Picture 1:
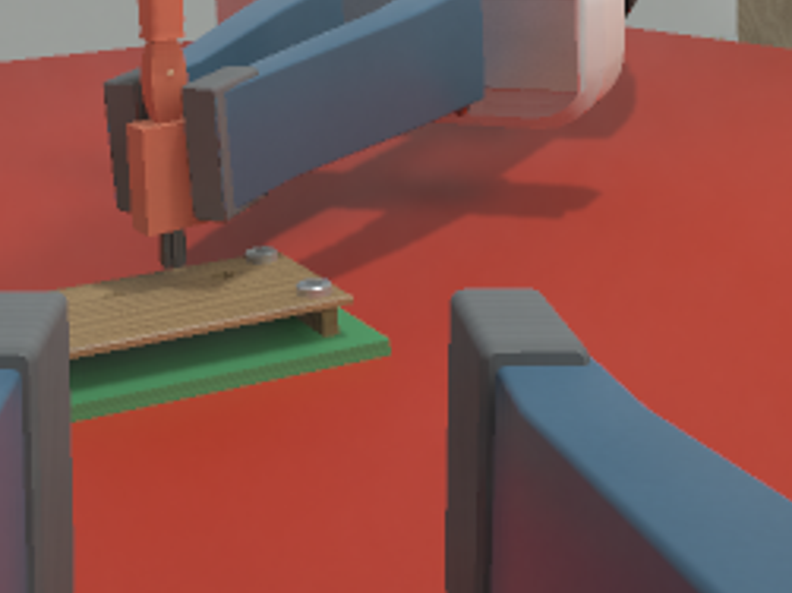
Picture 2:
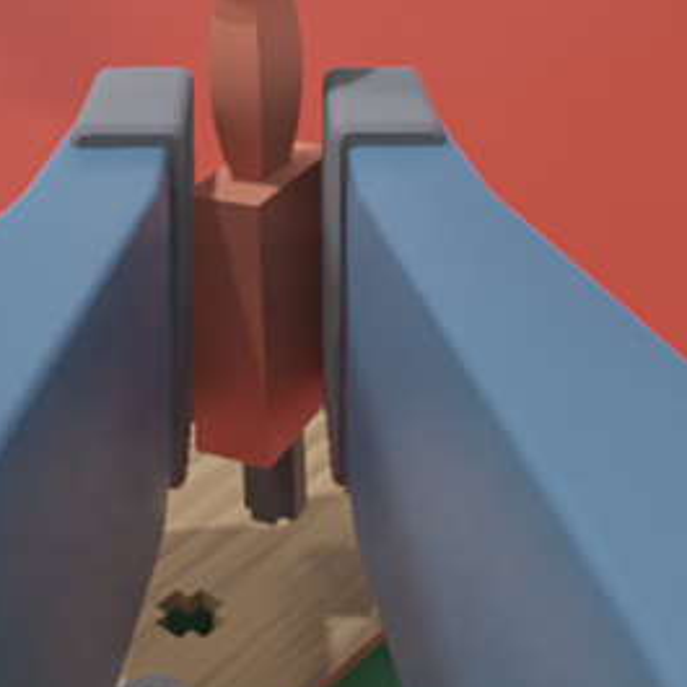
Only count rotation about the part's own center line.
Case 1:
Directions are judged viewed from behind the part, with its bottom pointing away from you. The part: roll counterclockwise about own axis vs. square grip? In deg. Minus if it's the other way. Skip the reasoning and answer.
-27

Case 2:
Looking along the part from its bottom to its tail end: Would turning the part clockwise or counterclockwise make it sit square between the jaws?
clockwise

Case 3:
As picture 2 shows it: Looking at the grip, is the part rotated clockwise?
yes
